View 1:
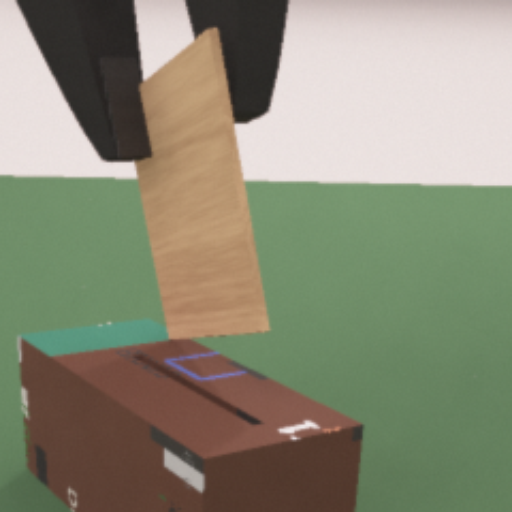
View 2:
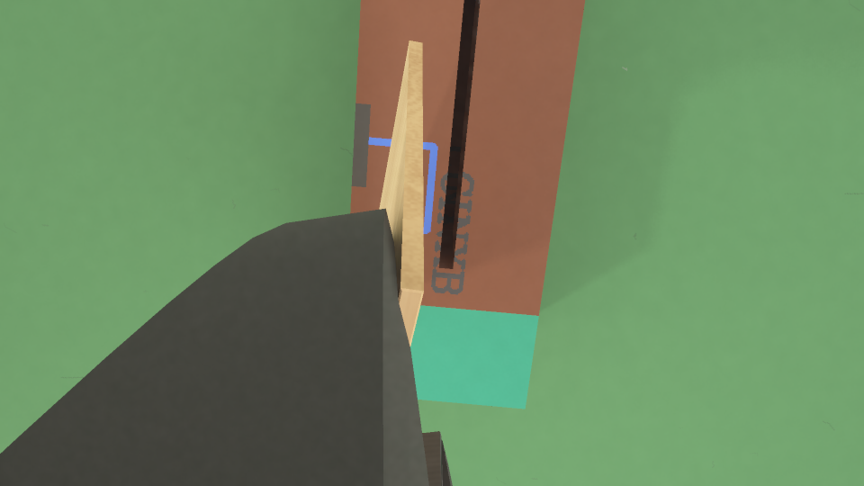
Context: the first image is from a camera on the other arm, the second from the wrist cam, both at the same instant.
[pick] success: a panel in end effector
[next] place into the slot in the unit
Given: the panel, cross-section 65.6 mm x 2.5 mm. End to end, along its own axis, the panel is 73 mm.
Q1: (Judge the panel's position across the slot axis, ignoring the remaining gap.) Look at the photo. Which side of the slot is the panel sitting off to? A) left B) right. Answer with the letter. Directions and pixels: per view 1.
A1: B

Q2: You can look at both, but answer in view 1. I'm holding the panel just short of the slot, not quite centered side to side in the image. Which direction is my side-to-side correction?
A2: Leftward.

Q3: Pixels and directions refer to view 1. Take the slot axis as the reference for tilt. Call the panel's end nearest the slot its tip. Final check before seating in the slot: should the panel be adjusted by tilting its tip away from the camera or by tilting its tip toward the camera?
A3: It should be adjusted by tilting its tip 13.0° away from the camera.

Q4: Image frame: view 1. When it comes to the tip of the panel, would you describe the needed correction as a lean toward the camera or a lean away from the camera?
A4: Away

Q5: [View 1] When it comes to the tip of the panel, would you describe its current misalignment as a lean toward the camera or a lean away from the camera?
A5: Toward

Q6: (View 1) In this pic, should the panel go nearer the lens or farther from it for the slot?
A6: Nearer

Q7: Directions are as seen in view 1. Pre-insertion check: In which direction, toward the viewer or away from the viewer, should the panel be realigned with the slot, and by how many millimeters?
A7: Toward the viewer, 17.4 mm

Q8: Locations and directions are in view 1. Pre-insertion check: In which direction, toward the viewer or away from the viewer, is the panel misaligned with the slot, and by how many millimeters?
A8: Away from the viewer, 17.4 mm

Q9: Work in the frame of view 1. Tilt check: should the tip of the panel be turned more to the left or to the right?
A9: left

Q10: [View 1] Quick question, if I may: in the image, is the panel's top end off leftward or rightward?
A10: It is off 11.9° leftward.

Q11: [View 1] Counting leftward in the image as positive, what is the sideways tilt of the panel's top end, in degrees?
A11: 11.9°
